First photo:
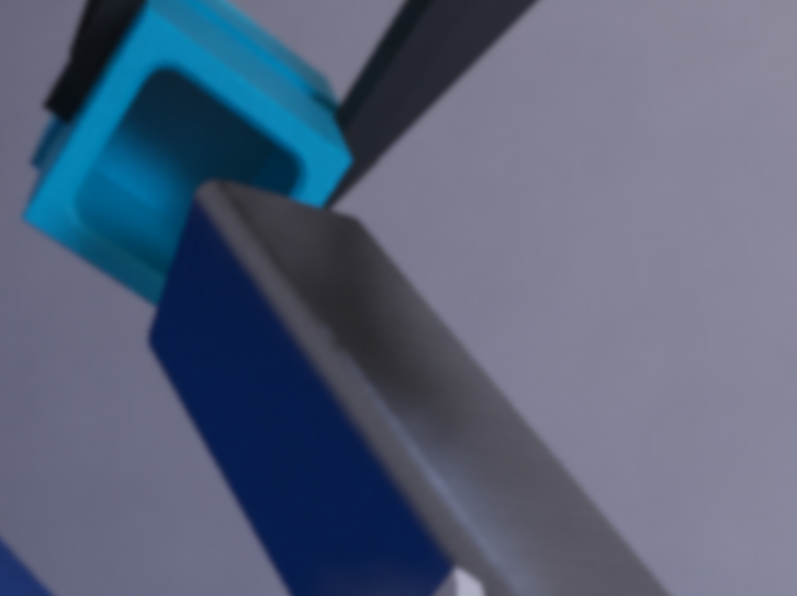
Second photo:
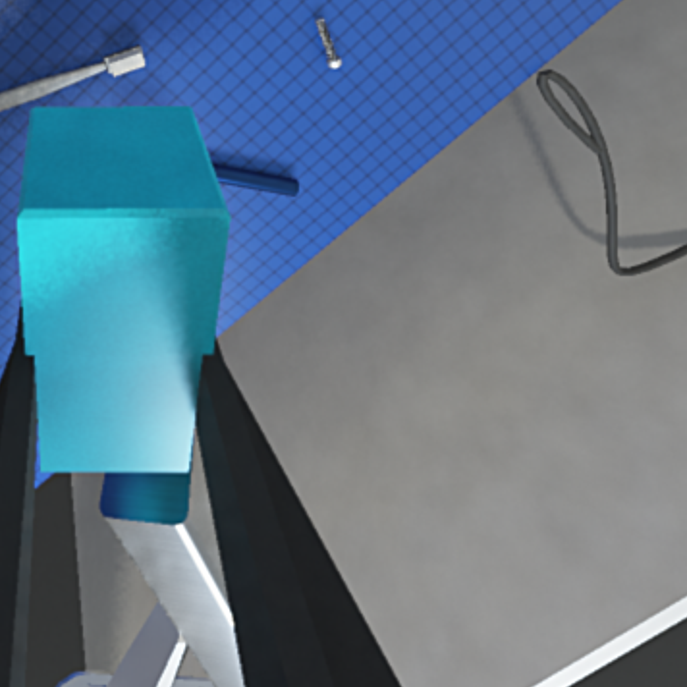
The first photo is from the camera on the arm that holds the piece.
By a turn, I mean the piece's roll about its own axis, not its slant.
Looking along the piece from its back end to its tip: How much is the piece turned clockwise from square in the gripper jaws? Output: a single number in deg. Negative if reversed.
-14.9
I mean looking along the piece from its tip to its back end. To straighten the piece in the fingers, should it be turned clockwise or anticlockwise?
Anticlockwise
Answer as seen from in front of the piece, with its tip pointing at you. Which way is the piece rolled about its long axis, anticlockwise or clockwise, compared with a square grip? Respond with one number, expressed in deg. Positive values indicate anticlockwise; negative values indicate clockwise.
-14.9
